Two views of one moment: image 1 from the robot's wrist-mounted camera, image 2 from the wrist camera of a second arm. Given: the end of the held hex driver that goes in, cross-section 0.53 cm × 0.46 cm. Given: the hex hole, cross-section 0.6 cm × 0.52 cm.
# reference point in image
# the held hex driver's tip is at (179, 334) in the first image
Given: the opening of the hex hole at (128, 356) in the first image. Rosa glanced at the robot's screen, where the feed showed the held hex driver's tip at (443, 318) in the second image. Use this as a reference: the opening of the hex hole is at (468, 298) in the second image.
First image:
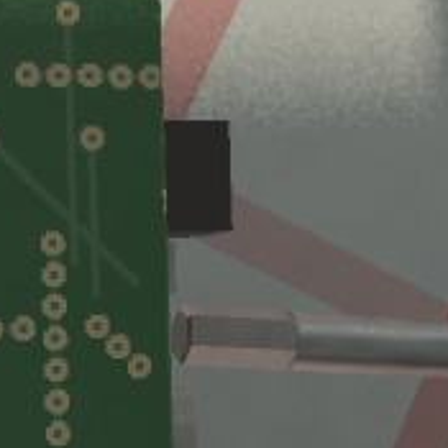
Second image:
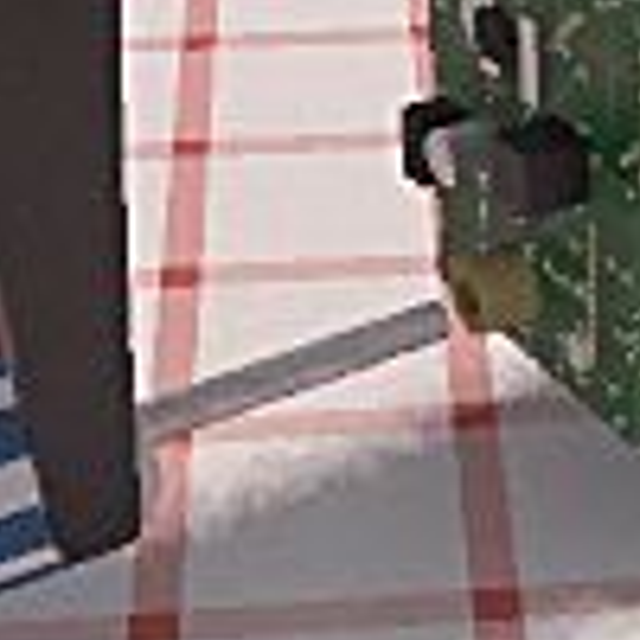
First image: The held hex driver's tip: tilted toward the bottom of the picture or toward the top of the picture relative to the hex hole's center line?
Up
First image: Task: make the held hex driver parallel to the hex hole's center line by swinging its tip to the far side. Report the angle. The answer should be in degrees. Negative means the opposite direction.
5
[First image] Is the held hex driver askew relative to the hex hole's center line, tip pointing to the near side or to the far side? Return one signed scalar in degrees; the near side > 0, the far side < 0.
5
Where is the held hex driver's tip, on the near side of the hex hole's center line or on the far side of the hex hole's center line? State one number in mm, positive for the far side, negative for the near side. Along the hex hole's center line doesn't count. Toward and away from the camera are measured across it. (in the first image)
0.4
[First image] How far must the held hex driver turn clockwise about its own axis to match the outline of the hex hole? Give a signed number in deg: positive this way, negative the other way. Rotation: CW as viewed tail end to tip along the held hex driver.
20
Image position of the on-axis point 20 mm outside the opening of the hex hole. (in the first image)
(350, 347)
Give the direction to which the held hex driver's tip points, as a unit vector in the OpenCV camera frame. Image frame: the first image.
[-0.90, -0.07, -0.44]
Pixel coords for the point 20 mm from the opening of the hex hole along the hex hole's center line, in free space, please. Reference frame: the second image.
(324, 345)
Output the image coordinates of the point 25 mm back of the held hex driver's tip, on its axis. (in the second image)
(253, 385)
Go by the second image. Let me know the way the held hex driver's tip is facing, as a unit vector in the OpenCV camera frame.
[0.87, -0.34, 0.36]
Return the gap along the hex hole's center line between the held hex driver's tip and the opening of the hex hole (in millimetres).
4.6
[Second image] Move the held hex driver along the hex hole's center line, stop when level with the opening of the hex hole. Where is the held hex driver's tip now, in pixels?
(475, 307)
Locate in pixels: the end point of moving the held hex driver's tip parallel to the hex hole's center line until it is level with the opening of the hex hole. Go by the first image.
(126, 336)
